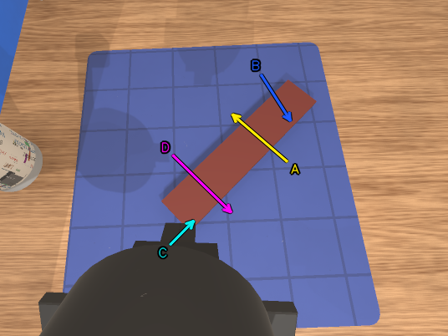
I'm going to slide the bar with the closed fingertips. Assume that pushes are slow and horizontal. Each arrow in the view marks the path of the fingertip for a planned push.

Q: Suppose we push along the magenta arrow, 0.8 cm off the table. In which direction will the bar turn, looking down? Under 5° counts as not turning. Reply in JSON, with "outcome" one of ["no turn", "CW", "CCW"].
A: {"outcome": "CCW"}
